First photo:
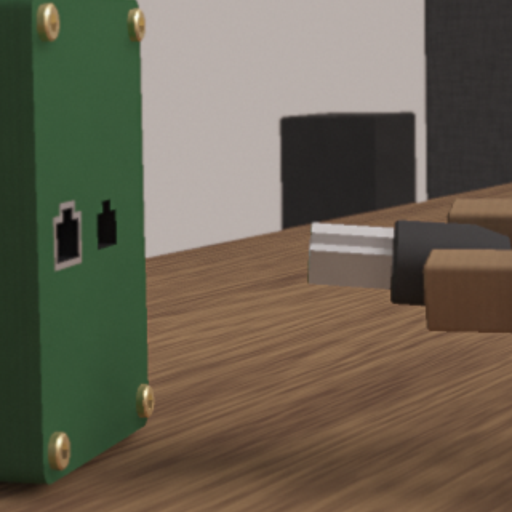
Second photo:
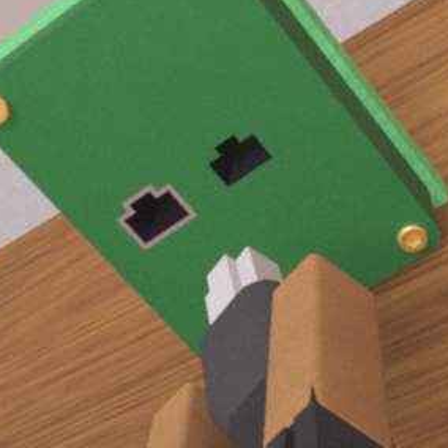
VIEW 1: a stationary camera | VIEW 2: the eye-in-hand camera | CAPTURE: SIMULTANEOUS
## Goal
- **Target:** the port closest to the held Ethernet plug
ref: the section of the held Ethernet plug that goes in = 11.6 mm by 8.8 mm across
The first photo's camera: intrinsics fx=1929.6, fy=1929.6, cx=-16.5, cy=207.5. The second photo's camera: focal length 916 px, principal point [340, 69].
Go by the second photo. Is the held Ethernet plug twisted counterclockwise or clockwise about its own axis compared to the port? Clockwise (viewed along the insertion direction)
counterclockwise
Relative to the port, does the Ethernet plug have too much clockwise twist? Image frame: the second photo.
No.
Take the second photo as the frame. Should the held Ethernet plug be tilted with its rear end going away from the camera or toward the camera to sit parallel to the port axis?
away
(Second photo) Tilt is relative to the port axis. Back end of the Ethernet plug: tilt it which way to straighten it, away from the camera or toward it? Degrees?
Away from the camera, 4°
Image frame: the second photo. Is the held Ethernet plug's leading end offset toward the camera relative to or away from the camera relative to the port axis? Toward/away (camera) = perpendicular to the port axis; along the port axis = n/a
away
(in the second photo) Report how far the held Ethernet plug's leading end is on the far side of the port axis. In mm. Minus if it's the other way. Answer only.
+3.3
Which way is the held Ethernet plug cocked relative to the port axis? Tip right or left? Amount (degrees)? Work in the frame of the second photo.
11° left
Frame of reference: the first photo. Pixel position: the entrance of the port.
[106, 229]
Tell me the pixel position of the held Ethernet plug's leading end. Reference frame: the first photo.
[309, 255]
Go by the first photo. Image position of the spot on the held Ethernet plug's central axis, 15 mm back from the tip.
[392, 261]
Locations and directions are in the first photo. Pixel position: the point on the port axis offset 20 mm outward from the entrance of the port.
[208, 229]
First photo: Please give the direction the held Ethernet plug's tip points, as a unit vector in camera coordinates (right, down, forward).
[-0.98, -0.06, 0.19]
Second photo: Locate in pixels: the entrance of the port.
[240, 160]
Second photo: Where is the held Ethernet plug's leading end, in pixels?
[241, 280]
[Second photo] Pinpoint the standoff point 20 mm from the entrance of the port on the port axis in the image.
[233, 207]
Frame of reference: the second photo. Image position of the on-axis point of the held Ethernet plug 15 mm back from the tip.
[253, 329]
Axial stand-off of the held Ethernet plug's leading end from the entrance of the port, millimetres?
39.0 mm
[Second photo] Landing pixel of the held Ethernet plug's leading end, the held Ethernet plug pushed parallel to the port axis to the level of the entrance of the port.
[254, 176]
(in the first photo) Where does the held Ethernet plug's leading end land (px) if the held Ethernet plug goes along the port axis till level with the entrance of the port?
[107, 253]
